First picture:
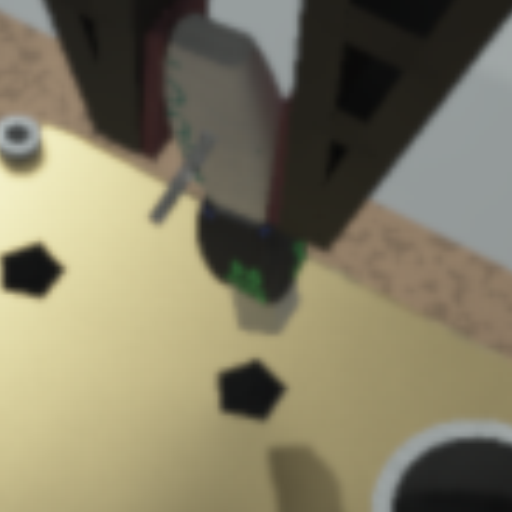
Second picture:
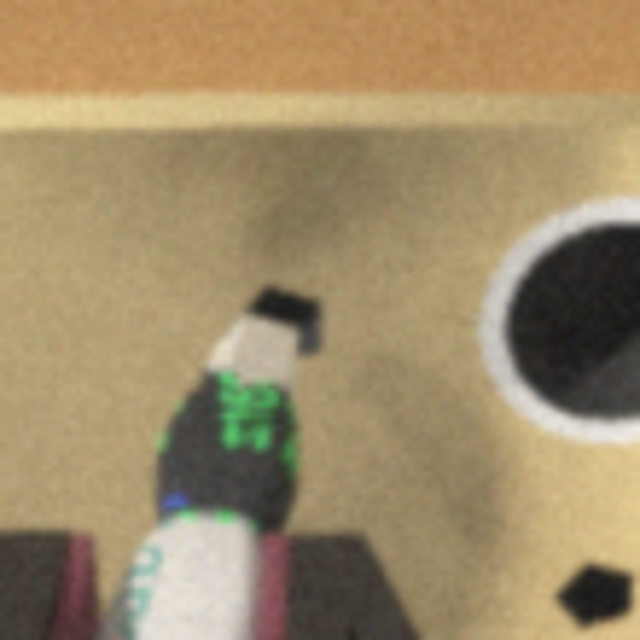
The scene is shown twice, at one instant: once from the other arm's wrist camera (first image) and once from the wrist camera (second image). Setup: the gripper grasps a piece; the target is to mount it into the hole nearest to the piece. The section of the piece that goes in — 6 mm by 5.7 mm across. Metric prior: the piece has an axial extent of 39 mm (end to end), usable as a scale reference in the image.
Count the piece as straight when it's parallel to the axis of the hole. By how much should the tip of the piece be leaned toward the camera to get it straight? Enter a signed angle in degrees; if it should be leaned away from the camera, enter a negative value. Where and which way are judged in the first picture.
5°
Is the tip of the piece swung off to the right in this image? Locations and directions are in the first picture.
Yes.
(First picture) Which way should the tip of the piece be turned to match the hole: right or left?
Left
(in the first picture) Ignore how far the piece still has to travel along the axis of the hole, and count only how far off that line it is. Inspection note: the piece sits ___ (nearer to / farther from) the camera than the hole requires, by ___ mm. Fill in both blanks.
Farther from, 3.3 mm
